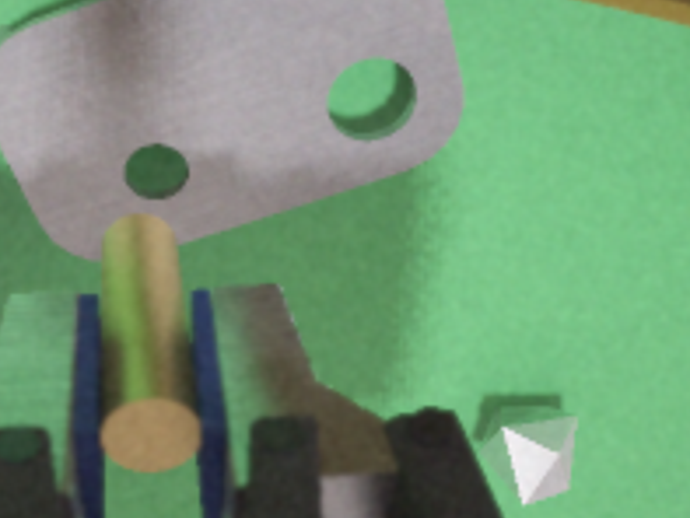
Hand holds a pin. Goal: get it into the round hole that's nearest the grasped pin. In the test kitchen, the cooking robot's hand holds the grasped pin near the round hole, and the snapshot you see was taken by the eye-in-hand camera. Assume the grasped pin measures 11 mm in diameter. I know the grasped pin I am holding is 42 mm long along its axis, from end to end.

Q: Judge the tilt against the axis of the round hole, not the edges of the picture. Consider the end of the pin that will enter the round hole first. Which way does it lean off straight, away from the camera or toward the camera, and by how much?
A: Away from the camera, 5°
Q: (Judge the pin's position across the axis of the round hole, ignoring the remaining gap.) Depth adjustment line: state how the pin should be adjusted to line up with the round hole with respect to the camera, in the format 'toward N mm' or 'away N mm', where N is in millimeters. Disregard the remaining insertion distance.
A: away 7.8 mm
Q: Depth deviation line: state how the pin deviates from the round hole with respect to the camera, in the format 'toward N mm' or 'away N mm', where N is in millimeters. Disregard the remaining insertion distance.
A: toward 7.8 mm
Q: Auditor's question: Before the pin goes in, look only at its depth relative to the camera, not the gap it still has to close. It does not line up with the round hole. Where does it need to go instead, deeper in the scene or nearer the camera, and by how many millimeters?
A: Deeper in the scene, 7.8 mm
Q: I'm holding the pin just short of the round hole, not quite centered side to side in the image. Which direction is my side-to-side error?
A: Leftward.
